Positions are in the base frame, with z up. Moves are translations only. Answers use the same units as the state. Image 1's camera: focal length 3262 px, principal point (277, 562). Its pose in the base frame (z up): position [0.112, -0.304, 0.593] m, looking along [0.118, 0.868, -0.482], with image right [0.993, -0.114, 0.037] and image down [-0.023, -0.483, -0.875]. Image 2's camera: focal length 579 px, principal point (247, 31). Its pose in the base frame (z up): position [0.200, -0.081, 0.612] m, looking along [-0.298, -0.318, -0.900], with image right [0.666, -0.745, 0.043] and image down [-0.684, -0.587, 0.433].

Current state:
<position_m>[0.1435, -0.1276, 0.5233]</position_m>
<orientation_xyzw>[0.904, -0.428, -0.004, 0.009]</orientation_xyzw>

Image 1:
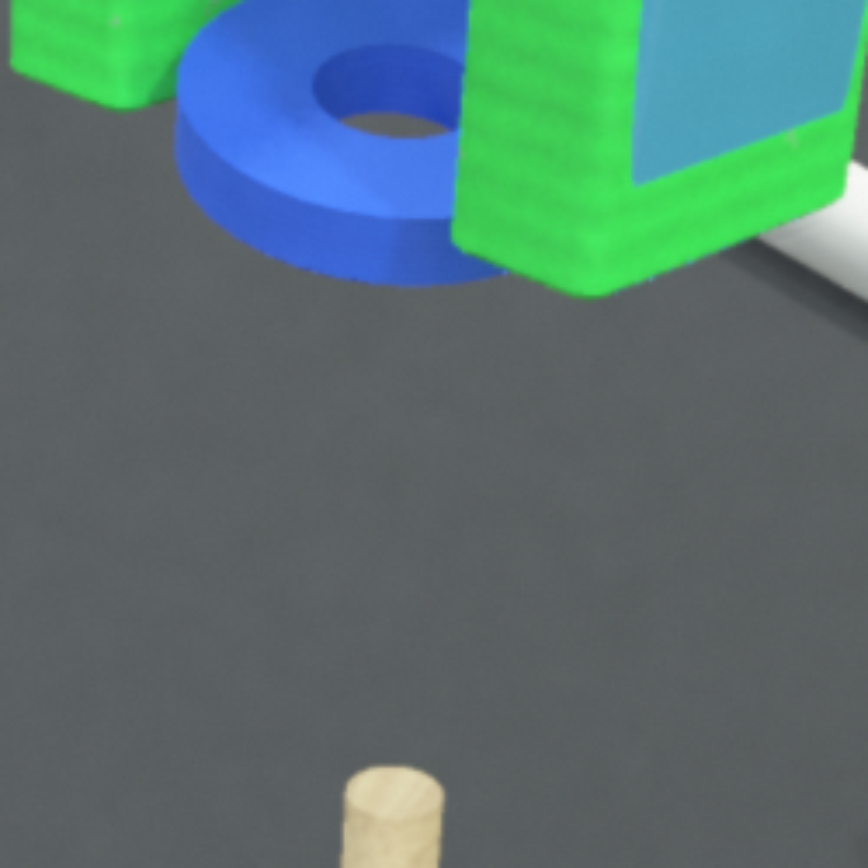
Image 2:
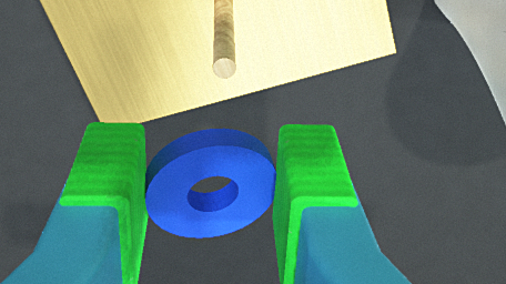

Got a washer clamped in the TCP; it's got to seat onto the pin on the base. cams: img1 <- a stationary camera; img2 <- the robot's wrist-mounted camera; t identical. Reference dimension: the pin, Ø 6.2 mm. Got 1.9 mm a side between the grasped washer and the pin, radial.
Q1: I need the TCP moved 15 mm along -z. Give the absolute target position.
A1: [0.1435, -0.1276, 0.5083]
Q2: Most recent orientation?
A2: [0.904, -0.428, -0.004, 0.009]
